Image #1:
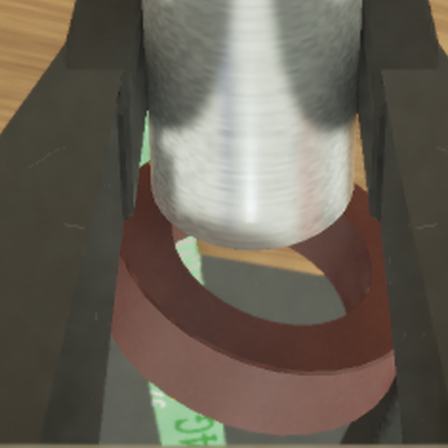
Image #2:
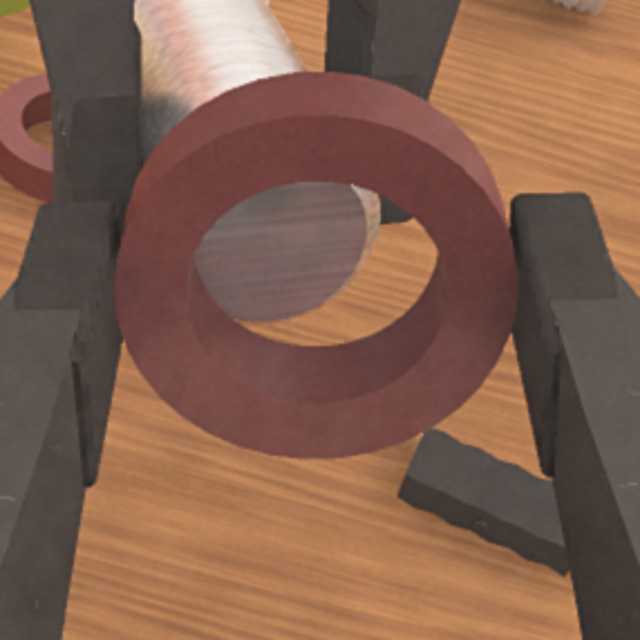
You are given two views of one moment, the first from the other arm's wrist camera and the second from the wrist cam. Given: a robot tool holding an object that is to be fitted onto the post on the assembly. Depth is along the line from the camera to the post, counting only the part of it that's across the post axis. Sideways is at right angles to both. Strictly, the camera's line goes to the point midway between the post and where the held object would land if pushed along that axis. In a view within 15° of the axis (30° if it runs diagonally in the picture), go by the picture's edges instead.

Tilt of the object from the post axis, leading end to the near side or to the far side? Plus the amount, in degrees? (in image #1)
far side, 2°

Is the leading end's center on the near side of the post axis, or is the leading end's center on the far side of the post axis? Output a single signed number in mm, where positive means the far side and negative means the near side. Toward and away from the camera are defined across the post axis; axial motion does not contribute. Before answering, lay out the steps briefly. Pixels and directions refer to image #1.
Image #1: leading end at x=273, y=244, post at x=252, y=191
Image #2: leading end at x=315, y=243, post at x=277, y=243
Let g be the gap along the axis, d the offset away from image #1's camera, and s the offset to the right in image #1
s ≈ 2.3 mm
In image #1 it looks 5.6 mm out along the axis: 0.75 g - 0.66 d + 0.01 s = 5.6
In image #2 it looks 1.5 mm out along the axis: 0.6 g + 0.73 d + 0.32 s = 1.5
Solving: g = 4.8 mm, d = -2.9 mm
Final answer: -2.9

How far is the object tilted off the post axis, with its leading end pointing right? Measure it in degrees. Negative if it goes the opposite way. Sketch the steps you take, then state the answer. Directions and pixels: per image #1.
Leading end at x=273, y=244
10 mm back along its center line: x=248, y=310
If it were straight, that would be at x=272, y=311
The difference has a component of 24.3 px left
At about 8.89 px/mm, that's 24.3 / 8.89 = 2.7 mm
Its back end leans asin(2.7 / 10) = 16° that way, so its leading end points right
Final answer: 16
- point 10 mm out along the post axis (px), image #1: x=252, y=259
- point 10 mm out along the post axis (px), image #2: x=305, y=304
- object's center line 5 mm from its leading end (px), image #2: x=316, y=272
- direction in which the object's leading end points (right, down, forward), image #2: [-0.02, -0.40, 0.92]
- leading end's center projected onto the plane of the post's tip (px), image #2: x=301, y=214
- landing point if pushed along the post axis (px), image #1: x=273, y=210
